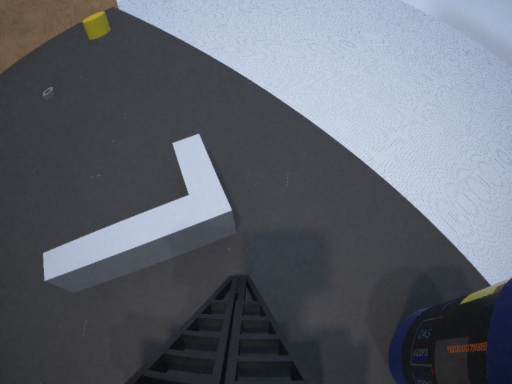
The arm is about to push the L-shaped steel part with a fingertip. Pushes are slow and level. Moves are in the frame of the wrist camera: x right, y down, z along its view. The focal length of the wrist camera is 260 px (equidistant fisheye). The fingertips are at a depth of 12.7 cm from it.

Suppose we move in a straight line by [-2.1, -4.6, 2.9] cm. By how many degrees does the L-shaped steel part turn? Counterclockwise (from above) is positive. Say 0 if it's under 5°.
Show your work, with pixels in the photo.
The push goes from [239, 279] to [208, 188].
In the photo, it goes mostly up.
The center of mass is at [151, 226].
The push's line passes right of the center of mass.
Pushing up, right of the center of mass, turns it counterclockwise.
Answer: 23

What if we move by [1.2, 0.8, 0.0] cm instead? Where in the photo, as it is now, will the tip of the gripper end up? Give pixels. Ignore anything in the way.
[263, 292]
